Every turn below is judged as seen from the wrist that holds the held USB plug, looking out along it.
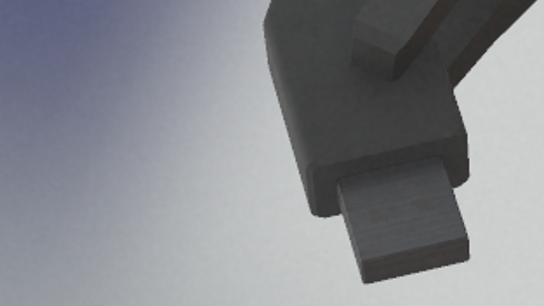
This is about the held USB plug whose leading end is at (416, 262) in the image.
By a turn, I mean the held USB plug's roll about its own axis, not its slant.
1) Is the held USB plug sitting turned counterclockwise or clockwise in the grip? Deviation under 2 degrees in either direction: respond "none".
Clockwise

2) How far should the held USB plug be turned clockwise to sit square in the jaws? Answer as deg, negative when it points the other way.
-10

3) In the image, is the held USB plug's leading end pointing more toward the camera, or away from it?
Toward
